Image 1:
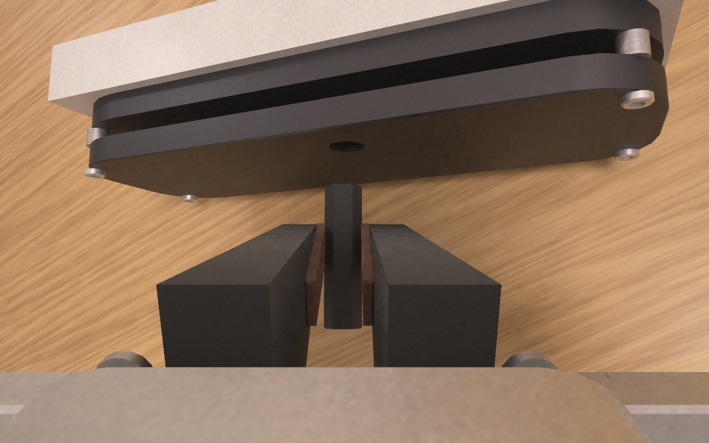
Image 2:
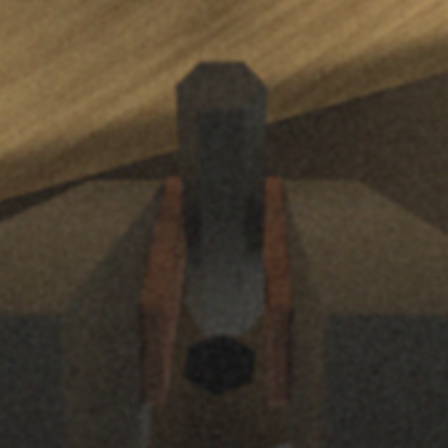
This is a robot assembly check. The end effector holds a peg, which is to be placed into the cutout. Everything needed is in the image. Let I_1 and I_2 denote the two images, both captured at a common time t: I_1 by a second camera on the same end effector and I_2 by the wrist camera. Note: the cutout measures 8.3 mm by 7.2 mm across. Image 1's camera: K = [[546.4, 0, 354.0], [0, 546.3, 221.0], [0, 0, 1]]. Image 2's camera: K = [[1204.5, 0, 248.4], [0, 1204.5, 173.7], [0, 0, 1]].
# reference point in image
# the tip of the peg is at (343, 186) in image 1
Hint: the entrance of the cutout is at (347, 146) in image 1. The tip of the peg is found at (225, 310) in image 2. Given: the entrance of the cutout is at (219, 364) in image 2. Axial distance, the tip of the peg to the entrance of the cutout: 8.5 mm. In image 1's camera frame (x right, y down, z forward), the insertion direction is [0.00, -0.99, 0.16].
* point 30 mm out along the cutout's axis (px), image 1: (346, 291)
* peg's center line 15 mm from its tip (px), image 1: (343, 258)
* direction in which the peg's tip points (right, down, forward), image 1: [0.00, -0.99, 0.16]
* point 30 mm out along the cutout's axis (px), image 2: (213, 149)
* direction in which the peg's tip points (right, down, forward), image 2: [0.00, 0.73, 0.68]
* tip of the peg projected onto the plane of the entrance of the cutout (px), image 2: (226, 364)
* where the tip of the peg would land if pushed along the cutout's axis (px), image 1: (343, 146)
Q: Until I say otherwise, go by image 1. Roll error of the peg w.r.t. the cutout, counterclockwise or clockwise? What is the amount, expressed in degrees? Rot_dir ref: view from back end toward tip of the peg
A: 24 deg clockwise
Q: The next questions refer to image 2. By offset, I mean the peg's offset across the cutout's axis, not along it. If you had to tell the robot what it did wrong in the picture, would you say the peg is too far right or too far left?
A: I'd say it's too far right.
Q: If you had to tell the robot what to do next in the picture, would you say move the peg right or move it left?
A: I'd say move it left.
